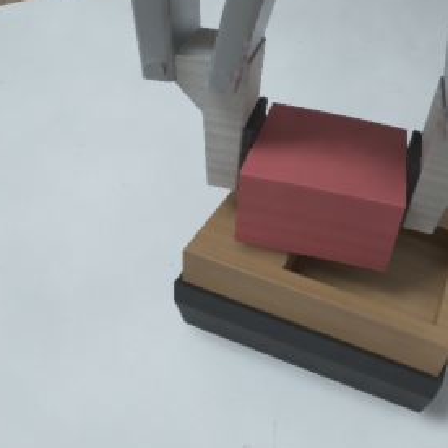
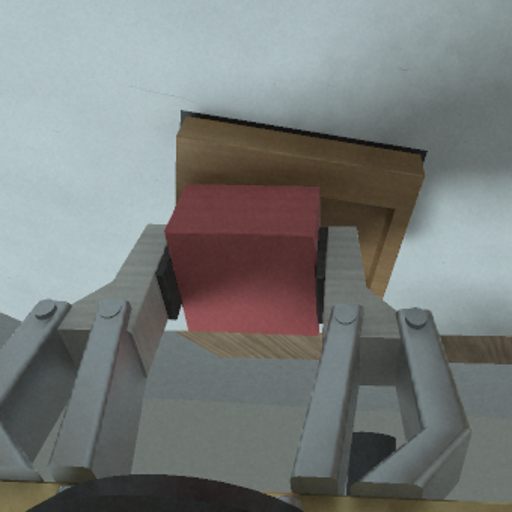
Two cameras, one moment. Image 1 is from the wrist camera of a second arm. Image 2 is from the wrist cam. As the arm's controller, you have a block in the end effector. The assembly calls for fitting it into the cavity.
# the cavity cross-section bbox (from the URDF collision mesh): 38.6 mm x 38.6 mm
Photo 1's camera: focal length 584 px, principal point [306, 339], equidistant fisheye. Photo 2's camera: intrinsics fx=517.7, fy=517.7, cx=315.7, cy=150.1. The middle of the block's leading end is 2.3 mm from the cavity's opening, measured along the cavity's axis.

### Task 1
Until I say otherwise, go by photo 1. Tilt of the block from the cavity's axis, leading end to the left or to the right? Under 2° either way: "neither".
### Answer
neither
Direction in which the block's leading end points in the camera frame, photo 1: [-0.14, 0.64, 0.76]
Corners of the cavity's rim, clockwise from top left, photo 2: [260, 187], [395, 208], [366, 300], [248, 282]
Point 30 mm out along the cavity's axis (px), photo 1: [410, 151]

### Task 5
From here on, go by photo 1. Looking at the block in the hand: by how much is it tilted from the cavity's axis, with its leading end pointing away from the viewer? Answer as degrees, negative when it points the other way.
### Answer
-0.2

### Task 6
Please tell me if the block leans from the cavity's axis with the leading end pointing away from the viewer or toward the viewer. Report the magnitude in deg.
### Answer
Toward, 0.2°

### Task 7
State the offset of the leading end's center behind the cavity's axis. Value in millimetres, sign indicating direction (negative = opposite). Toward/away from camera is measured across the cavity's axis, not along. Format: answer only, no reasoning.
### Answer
+5.6
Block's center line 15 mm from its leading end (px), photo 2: [249, 273]

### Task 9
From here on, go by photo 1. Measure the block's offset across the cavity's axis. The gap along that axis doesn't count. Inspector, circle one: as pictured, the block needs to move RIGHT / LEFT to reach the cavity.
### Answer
Right

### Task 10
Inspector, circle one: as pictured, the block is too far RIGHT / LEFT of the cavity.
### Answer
Left
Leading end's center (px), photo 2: [258, 235]
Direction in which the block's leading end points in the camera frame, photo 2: [0.07, -0.54, 0.84]
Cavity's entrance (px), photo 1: [378, 249]
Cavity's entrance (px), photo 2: [317, 247]

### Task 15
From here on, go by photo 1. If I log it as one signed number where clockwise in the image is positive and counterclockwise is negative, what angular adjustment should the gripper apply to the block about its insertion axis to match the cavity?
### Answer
10.9°

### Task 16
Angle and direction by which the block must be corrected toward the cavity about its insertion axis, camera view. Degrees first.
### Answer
10.9° clockwise
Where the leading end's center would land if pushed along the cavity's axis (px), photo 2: [259, 230]
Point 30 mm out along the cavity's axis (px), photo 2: [311, 330]
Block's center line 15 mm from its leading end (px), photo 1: [329, 164]
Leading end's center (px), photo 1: [319, 211]
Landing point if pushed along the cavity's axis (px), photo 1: [318, 218]
